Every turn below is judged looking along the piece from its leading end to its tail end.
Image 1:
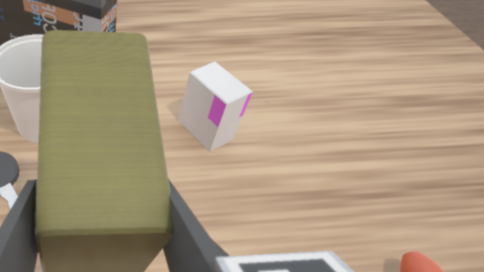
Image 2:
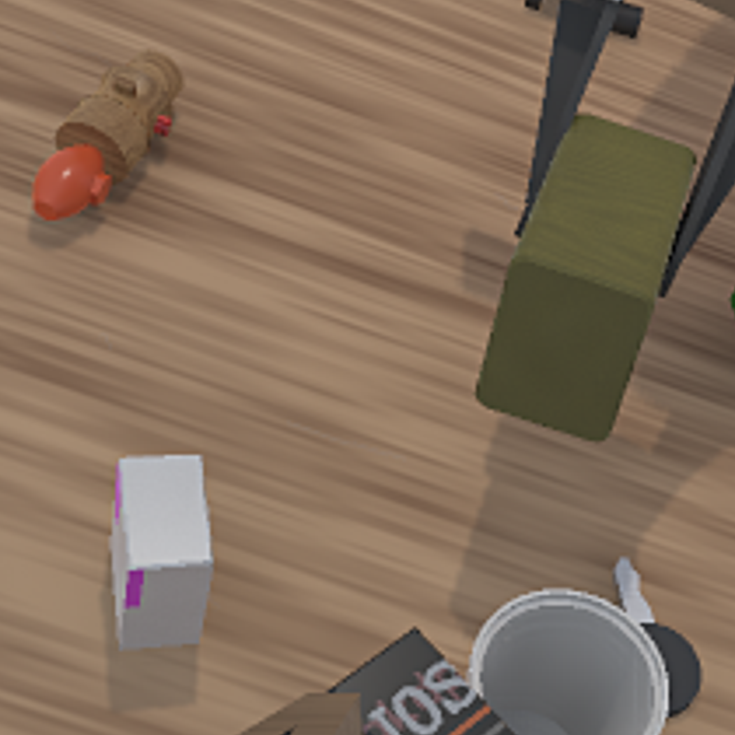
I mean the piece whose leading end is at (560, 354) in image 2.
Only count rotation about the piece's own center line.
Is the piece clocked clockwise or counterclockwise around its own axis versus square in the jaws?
Counterclockwise
